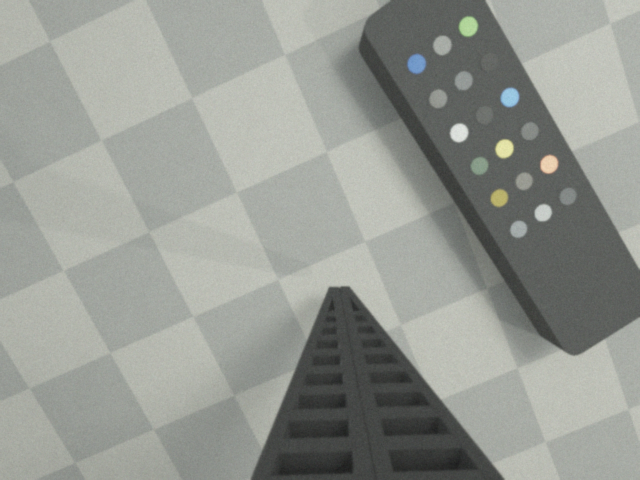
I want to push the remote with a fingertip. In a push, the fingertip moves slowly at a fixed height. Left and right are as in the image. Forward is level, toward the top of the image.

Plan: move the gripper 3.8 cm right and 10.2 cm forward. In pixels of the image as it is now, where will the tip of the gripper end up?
[434, 49]

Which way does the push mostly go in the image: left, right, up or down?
up

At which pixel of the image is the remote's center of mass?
[506, 174]

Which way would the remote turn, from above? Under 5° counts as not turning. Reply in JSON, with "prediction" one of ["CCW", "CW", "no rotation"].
{"prediction": "CW"}
